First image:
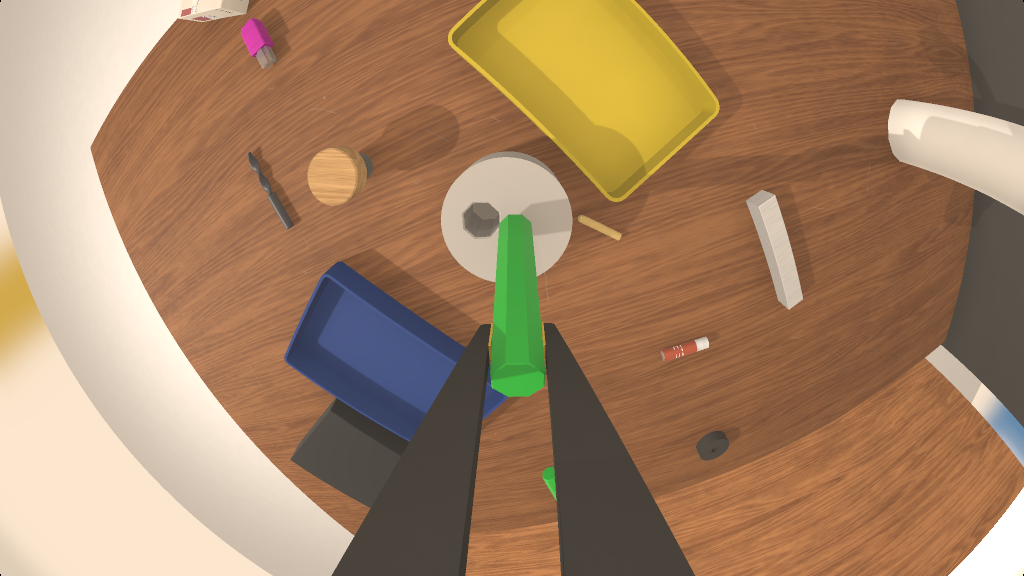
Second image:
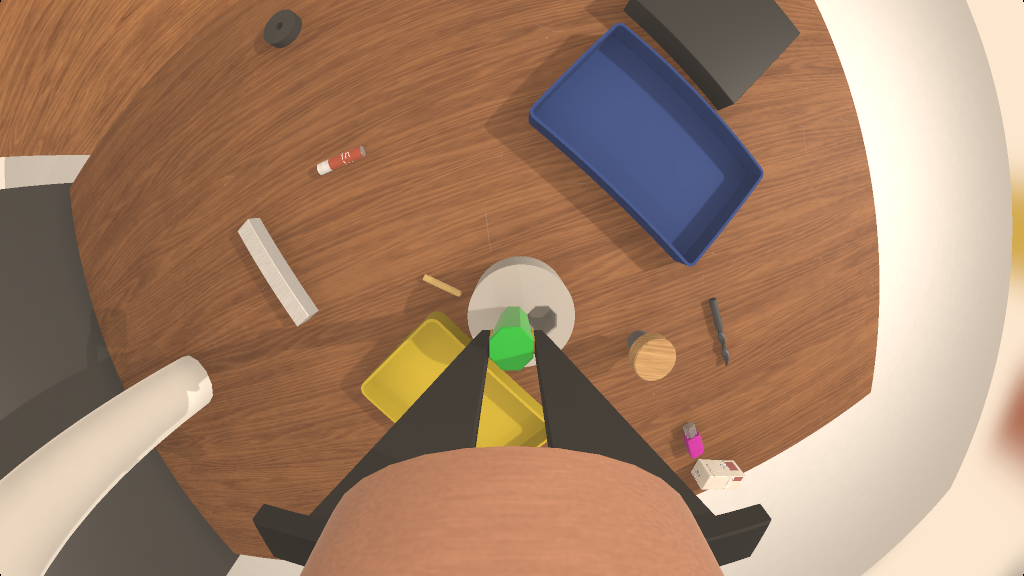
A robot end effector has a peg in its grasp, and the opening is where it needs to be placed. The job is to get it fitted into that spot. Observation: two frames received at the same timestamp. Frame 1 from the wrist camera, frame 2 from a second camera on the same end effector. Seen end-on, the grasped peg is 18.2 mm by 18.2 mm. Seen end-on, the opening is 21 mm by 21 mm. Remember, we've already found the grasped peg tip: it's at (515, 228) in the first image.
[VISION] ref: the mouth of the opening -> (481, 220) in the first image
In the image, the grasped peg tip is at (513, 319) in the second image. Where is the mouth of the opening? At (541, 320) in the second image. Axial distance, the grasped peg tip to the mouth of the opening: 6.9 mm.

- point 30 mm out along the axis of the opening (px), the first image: (475, 235)
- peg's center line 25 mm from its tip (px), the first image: (515, 250)
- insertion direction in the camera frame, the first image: [0.02, -0.44, 0.90]
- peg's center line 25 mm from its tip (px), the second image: (513, 323)
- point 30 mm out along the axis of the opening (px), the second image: (544, 334)
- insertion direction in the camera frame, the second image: [0.00, -0.22, 0.98]
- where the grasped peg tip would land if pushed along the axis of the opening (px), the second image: (513, 316)
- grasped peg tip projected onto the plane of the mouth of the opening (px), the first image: (515, 225)
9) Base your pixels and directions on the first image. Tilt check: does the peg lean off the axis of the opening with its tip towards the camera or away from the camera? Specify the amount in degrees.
11° towards
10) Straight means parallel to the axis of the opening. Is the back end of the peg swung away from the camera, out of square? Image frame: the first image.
Yes
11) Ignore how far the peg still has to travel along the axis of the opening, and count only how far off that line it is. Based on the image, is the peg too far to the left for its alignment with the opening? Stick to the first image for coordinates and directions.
No
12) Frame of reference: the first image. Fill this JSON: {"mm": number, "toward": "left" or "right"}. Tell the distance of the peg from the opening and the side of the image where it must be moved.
{"mm": 20, "toward": "left"}
